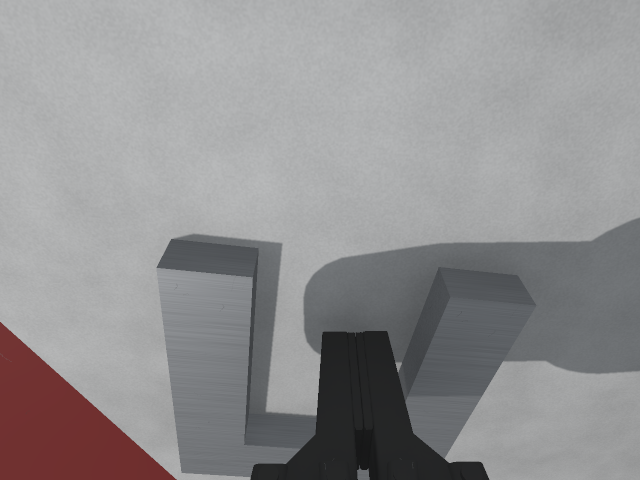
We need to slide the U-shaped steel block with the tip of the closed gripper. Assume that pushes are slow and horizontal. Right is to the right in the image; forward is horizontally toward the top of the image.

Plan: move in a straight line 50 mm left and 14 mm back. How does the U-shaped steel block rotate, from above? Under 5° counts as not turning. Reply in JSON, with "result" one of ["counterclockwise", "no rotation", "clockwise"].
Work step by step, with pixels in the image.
The push goes from (353, 354) to (206, 382).
In the image, it goes mostly left.
The center of mass is at (321, 402). Projected to the push's height, it's at (321, 408).
The push's line passes above the center of mass.
Pushing left, above the center of mass, turns it counterclockwise.
Answer: {"result": "counterclockwise"}

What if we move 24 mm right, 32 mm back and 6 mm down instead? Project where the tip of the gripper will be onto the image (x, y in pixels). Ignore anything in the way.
(411, 397)

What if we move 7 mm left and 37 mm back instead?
(329, 418)
